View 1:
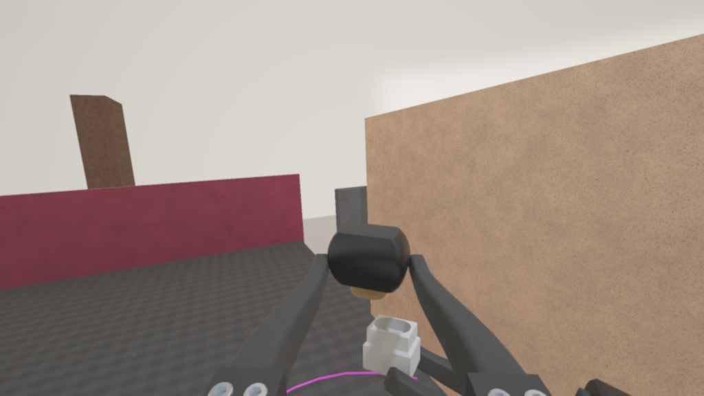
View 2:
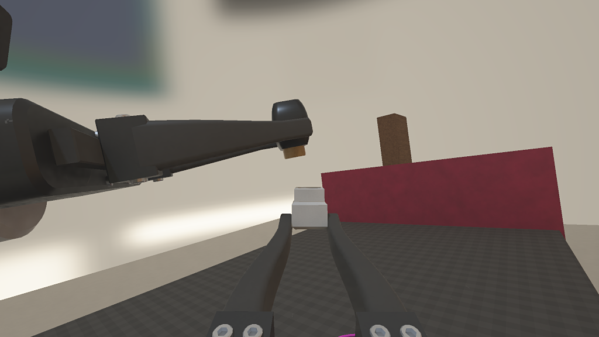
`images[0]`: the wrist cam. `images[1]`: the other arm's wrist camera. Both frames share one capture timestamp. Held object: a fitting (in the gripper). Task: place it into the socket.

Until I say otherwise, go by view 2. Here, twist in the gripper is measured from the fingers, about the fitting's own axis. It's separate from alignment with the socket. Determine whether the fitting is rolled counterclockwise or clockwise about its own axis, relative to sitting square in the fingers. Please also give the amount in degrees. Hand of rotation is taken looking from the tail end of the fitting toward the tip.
17° clockwise

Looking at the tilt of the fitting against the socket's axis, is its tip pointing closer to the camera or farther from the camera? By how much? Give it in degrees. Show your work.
If it were straight, the fitting would be seen about 94° from end-on
It's seen about 90° from end-on
Its tail end leans 94 - 90 = 4° closer to the camera, so its tip points farther from the camera
=> 4° farther

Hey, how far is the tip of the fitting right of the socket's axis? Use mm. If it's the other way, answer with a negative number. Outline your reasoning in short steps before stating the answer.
Tip at (295, 157), socket at (308, 187)
Gap along the axis ≈ 20.2 mm
Pushed straight in, it lands at (295, 187)
Its miss has a component of 13.5 px left
Scale that way ≈ 1.52 px/mm
Offset = 13.5 / 1.52 = 8.9 mm
=> -8.9

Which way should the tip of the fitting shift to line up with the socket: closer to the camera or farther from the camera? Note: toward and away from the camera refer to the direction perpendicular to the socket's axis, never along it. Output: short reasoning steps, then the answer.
View 2: tip at (295, 157), socket at (308, 187)
View 1: tip at (368, 291), socket at (392, 324)
Let g be the gap along the axis, d the offset away from view 2's camera, and s the offset to the right in view 2
s ≈ -8.9 mm
In view 2 it looks 20.6 mm out along the axis: 1.0 g + 0.05 d = 20.6
In view 1 it looks -12.6 mm across the axis (right is positive): -0.95 d + 0.31 s = -12.6
Solving: g = 20.1 mm, d = 10.4 mm
=> closer

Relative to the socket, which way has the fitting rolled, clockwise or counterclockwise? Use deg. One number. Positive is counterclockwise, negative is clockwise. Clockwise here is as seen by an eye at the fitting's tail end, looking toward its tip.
7
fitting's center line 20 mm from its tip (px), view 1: (369, 257)
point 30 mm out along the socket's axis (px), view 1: (392, 271)
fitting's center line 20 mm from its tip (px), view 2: (289, 128)
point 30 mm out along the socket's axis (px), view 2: (308, 140)
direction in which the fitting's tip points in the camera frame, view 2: [0.19, 0.98, 0.04]
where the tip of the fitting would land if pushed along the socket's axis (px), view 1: (368, 328)
